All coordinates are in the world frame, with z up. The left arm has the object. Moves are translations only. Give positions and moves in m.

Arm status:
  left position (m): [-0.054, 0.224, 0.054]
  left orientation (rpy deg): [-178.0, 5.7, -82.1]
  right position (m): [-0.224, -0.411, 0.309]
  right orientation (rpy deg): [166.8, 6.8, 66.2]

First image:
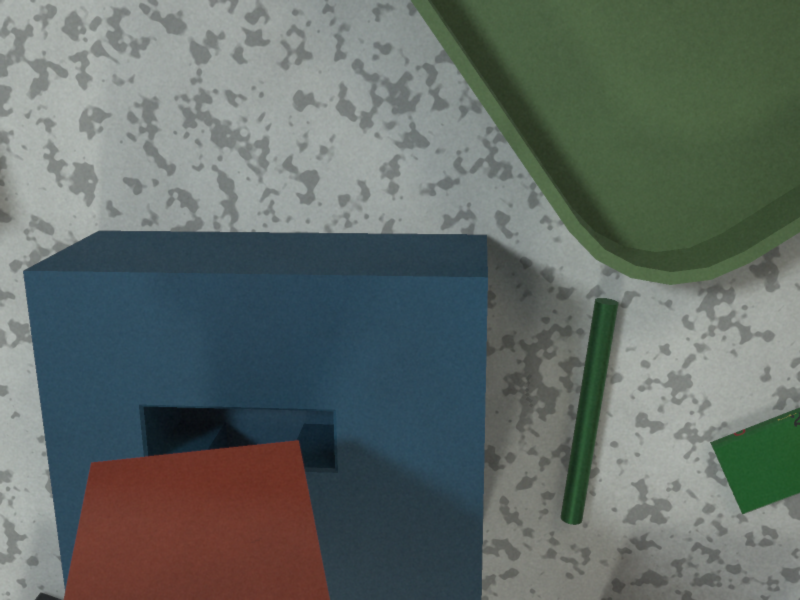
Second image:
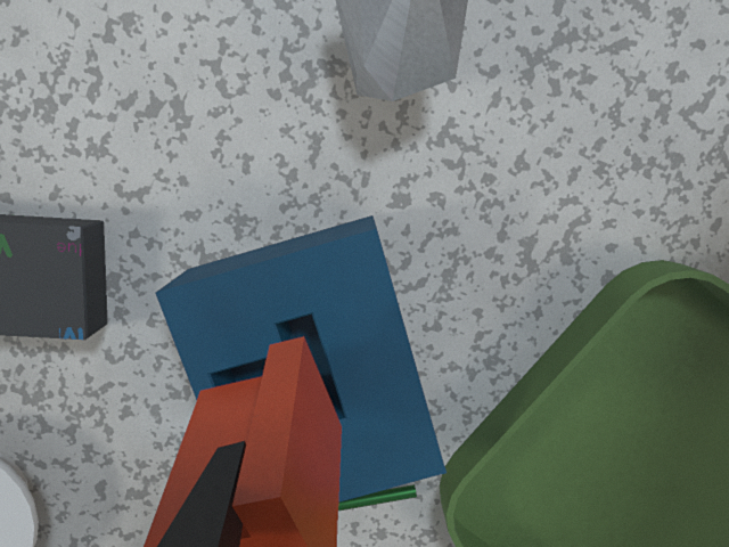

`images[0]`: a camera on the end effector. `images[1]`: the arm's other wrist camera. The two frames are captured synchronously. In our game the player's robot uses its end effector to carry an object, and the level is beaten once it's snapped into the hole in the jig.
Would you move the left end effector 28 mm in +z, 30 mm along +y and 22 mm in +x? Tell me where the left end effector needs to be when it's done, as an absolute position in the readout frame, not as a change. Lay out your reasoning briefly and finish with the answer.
Now at [-0.054, 0.224, 0.054]
Move by [0.022, 0.030, 0.028]
x: -0.054 + 0.022 = -0.032
y: 0.224 + 0.030 = 0.254
z: 0.054 + 0.028 = 0.082
=> [-0.032, 0.254, 0.082]

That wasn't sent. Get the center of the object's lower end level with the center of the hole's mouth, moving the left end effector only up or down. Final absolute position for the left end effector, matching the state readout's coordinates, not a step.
[-0.054, 0.224, 0.038]
